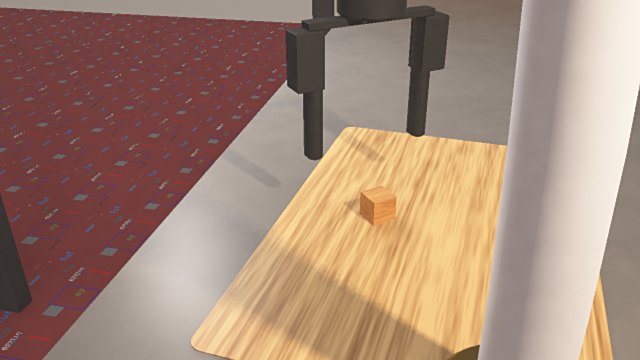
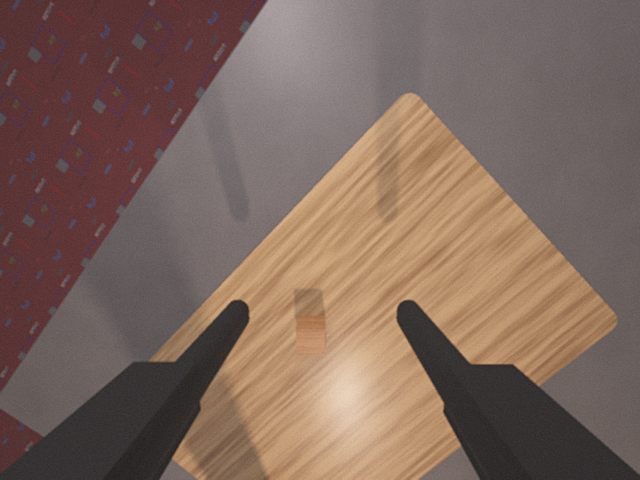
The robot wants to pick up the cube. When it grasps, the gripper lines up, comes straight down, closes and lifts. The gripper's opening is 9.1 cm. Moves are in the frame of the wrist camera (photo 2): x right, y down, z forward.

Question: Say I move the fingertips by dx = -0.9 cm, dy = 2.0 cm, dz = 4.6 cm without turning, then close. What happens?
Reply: It's held firmly, and lifts cleanly.
